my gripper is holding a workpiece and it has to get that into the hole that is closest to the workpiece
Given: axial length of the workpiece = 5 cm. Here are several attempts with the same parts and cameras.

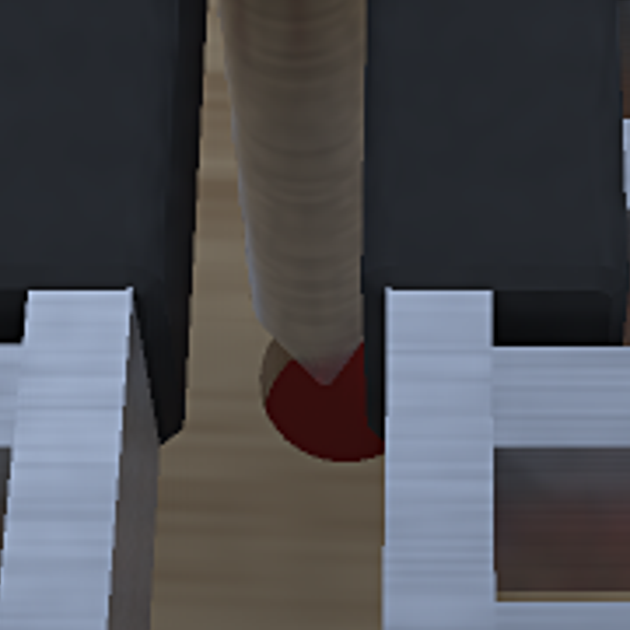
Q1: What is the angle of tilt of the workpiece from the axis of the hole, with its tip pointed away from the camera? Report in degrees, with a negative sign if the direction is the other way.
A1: 0
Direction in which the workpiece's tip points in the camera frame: [0.00, 0.62, 0.79]

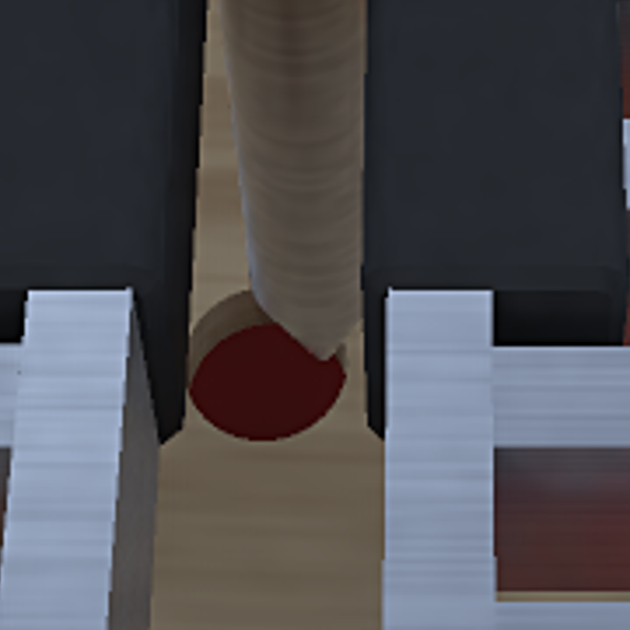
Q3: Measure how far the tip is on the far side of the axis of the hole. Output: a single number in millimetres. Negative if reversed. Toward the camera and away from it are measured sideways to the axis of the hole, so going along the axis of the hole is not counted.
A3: -3.1
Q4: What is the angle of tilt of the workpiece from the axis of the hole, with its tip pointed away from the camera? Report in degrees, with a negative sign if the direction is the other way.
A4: 1
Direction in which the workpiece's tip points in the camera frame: [0.00, 0.59, 0.80]

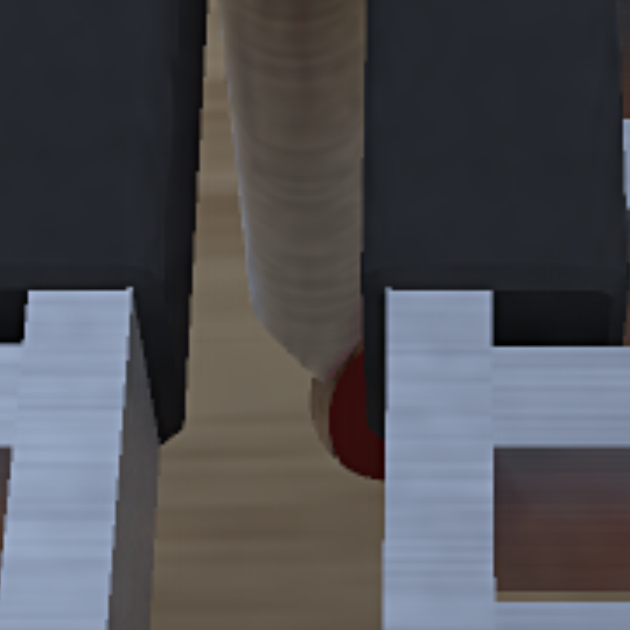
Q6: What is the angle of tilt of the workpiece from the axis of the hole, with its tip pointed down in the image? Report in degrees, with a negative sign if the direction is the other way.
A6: 10
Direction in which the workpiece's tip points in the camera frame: [0.00, 0.62, 0.79]

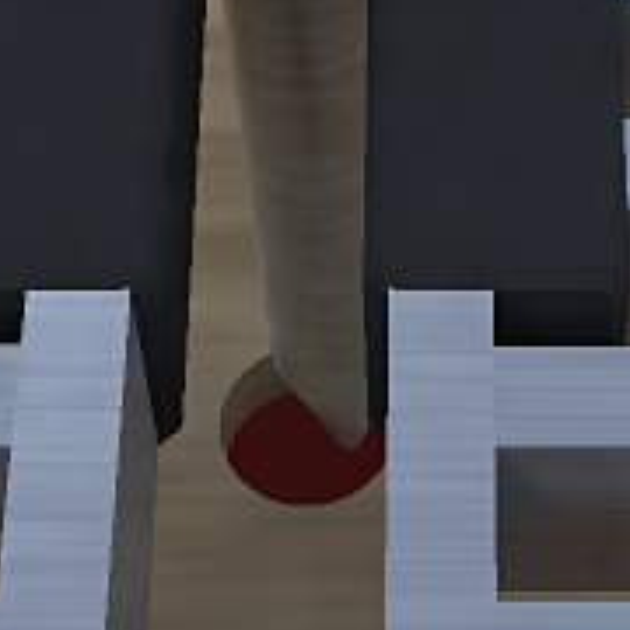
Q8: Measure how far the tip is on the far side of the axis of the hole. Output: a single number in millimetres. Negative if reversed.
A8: -1.0
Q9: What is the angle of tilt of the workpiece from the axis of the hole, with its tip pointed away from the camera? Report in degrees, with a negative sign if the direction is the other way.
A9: 0
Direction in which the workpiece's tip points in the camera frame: [0.03, 0.68, 0.74]

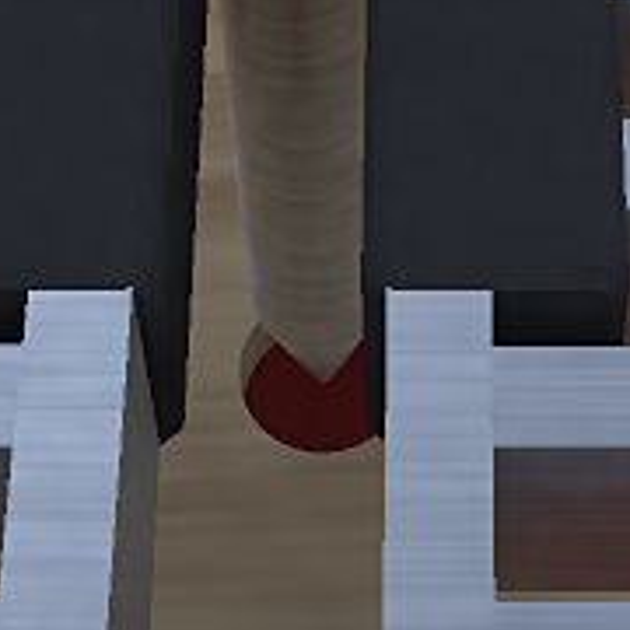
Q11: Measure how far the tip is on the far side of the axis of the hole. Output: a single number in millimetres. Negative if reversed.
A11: -1.3
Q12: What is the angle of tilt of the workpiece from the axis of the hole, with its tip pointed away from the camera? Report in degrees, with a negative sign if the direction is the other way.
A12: -2
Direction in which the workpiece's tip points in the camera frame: [0.00, 0.62, 0.79]

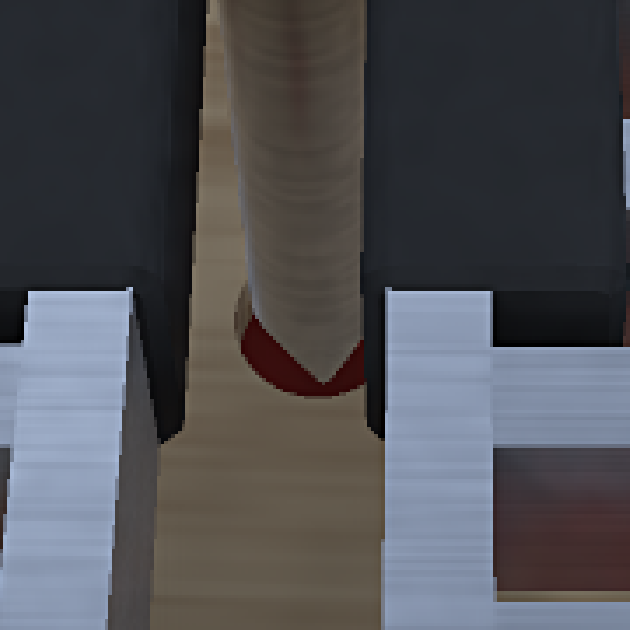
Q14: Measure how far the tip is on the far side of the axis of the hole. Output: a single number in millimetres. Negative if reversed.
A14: -3.8
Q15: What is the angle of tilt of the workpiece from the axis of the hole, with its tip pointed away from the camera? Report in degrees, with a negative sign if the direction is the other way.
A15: 0
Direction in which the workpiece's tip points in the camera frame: [0.00, 0.62, 0.79]

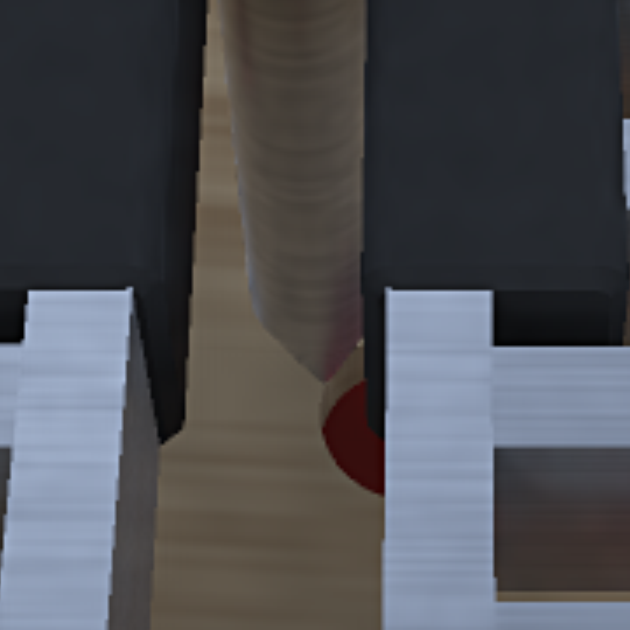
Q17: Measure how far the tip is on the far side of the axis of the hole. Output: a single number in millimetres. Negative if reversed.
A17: 1.6
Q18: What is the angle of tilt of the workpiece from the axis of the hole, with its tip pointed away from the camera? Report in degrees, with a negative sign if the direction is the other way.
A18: 0
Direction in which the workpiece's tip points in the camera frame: [0.00, 0.62, 0.79]

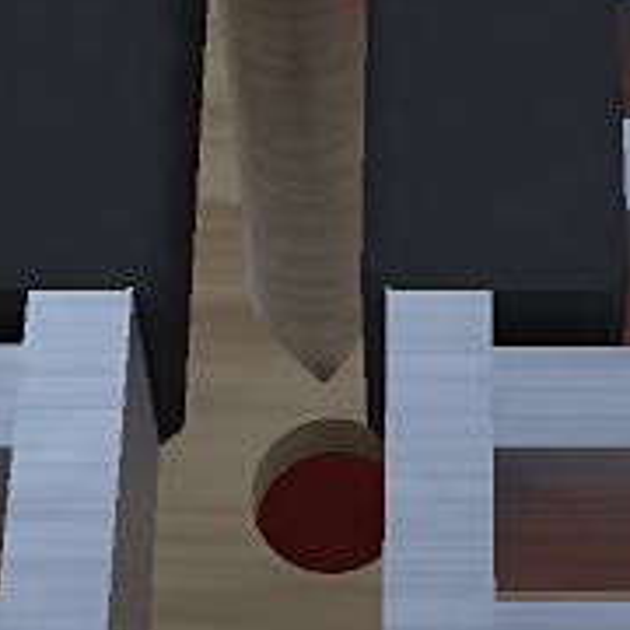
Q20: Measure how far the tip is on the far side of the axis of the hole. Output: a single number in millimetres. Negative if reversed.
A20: 0.0
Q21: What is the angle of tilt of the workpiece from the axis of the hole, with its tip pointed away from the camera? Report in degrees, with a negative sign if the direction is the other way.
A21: 0
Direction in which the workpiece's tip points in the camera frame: [0.00, 0.62, 0.79]
